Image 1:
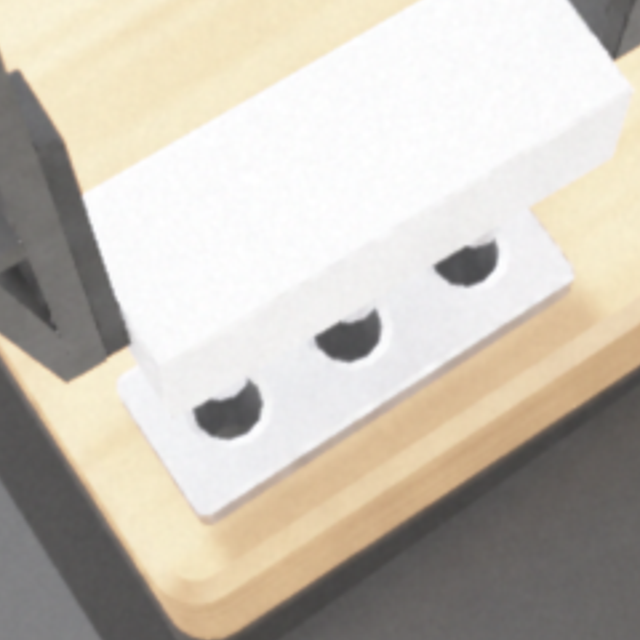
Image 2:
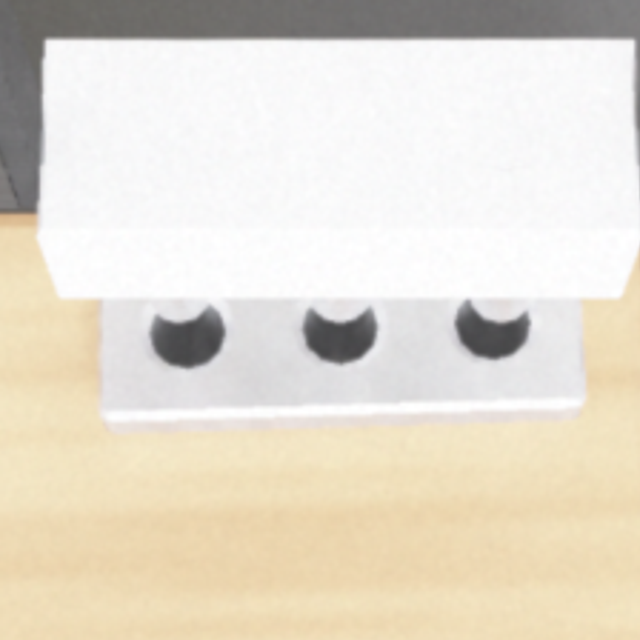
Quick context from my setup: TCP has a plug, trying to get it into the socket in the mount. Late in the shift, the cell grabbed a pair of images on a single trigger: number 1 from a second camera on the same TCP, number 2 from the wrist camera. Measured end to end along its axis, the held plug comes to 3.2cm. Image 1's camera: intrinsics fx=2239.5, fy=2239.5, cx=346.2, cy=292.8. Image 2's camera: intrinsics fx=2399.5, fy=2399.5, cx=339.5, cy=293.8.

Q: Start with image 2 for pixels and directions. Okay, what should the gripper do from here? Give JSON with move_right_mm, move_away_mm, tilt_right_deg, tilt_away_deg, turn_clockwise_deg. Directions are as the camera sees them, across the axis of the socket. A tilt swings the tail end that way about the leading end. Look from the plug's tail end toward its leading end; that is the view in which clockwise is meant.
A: {"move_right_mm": 0.0, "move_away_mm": 0.1, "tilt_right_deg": 0, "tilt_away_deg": 0, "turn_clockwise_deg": -2}
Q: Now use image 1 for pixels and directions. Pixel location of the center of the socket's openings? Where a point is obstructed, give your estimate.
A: (347, 326)
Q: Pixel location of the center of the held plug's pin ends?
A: (347, 293)
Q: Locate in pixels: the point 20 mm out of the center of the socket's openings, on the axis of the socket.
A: (347, 250)
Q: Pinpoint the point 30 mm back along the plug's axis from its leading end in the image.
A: (347, 160)
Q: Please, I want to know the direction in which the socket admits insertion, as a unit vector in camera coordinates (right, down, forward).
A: [0.00, 0.30, 0.95]
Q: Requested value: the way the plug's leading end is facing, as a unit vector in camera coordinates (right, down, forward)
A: [0.00, 0.30, 0.95]
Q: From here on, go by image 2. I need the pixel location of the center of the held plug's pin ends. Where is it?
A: (339, 291)
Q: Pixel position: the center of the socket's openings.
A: (340, 325)
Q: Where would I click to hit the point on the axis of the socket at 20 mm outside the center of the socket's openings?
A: (340, 243)
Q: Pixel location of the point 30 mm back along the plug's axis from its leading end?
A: (339, 147)
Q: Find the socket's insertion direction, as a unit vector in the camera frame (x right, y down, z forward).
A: [0.00, 0.30, 0.95]
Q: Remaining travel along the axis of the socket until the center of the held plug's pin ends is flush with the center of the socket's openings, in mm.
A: 9.0 mm
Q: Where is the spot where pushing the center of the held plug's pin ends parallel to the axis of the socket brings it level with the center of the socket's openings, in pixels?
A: (339, 326)
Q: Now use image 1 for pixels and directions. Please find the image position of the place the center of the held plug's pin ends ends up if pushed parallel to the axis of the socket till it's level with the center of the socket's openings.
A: (347, 325)
